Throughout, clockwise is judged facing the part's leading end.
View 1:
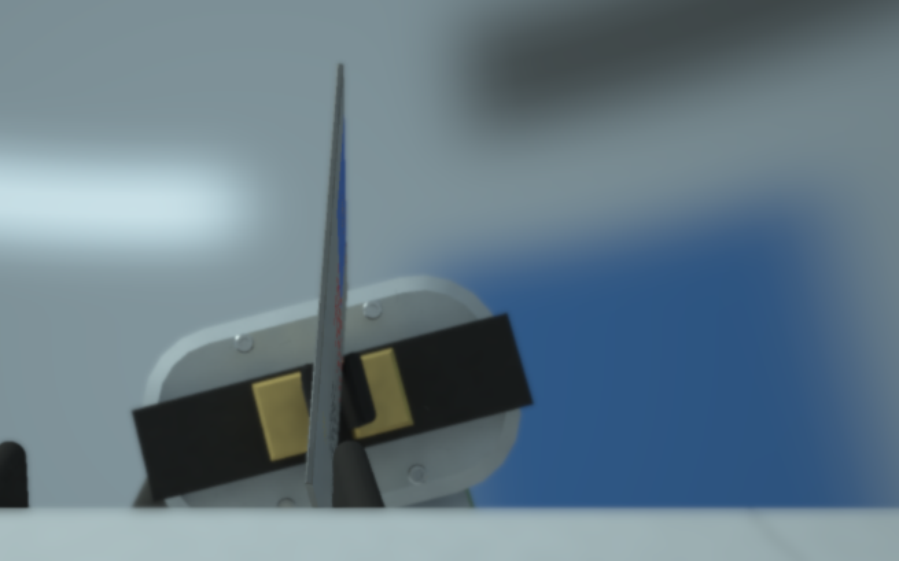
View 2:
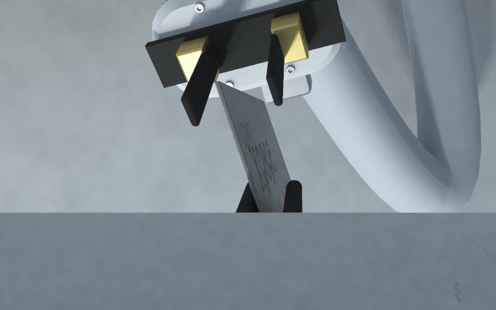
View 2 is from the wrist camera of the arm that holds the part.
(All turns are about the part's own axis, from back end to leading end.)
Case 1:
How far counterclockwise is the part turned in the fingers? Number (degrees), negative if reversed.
-19
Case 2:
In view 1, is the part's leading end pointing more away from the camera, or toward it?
Toward
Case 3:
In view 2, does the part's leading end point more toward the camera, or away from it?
Away
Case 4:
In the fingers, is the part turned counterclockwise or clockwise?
Clockwise
